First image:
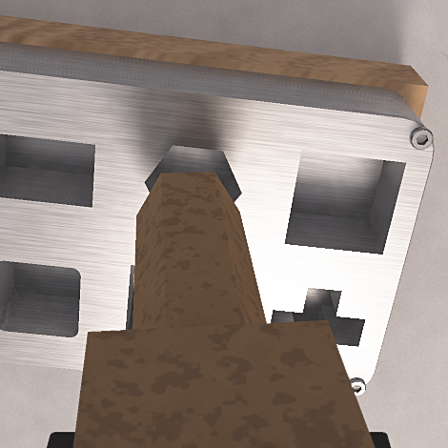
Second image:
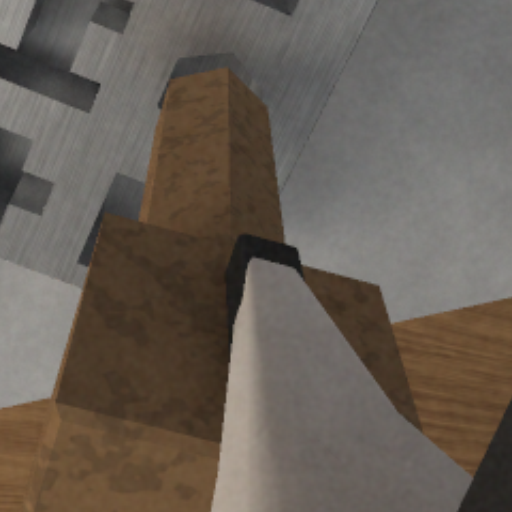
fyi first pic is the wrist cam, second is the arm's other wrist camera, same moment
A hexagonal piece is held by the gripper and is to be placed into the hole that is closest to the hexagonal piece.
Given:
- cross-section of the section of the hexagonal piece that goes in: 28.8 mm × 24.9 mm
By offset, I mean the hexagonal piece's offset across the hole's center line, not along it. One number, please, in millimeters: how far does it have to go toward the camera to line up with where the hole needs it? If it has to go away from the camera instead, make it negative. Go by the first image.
+1 mm
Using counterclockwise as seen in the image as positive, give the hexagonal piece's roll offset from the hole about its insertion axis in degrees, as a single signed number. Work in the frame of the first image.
7
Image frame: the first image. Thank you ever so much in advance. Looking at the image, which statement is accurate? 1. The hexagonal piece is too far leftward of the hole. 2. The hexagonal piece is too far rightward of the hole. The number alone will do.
1
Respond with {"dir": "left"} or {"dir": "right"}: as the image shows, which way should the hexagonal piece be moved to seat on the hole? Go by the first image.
{"dir": "right"}
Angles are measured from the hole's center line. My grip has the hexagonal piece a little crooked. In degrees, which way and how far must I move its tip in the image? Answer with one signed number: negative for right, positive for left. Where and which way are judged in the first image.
-5°
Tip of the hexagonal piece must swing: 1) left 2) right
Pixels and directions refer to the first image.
2
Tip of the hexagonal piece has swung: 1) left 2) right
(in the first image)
1
